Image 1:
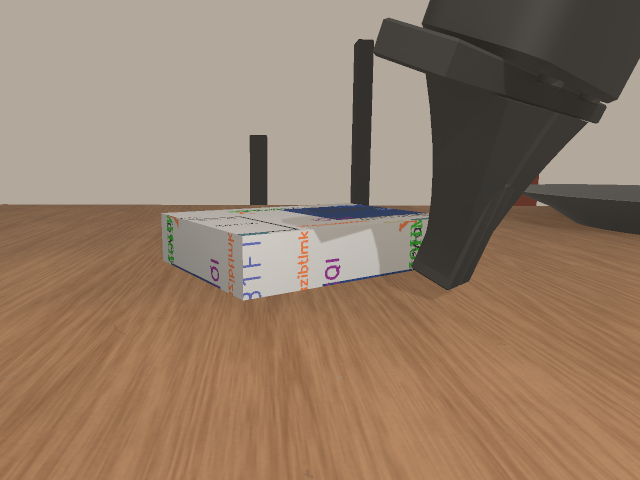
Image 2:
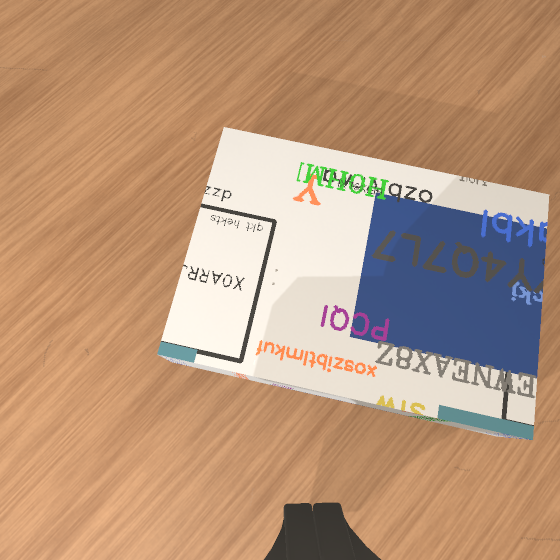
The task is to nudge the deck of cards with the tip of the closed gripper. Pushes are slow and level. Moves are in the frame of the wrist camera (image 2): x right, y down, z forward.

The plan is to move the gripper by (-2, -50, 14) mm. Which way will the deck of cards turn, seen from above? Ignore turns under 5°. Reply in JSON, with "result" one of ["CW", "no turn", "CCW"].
{"result": "CW"}

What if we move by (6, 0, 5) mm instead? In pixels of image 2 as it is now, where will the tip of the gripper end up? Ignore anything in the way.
(336, 515)
